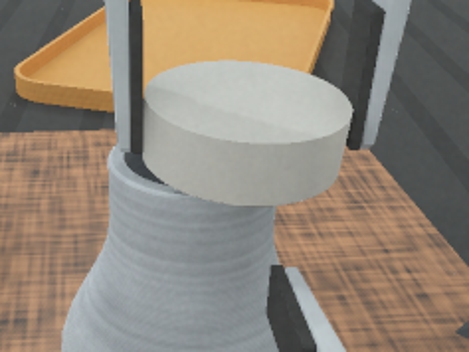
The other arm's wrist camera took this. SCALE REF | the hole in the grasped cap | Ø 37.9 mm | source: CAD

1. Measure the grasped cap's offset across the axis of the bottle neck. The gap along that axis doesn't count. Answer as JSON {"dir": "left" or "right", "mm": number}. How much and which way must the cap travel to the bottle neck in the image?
{"dir": "left", "mm": 9.4}
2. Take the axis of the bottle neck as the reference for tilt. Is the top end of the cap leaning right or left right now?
Right
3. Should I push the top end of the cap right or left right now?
Left
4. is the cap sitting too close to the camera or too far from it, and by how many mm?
too close to the camera, 1.5 mm
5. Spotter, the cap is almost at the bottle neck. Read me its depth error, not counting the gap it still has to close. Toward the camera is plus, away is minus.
+1.5 mm
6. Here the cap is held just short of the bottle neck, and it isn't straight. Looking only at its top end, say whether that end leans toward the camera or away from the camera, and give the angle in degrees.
Toward the camera, 2°
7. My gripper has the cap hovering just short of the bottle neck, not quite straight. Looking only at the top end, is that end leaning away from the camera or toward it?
Toward the camera.
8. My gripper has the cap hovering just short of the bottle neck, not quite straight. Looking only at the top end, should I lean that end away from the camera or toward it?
Away from the camera.
